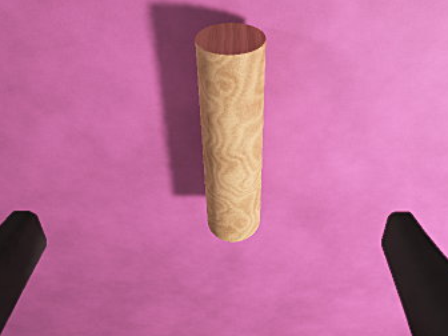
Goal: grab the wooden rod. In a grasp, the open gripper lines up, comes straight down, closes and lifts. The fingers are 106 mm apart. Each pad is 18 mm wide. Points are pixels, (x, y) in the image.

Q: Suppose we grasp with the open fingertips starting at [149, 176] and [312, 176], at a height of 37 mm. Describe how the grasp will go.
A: It slips out of the fingers as they lift.
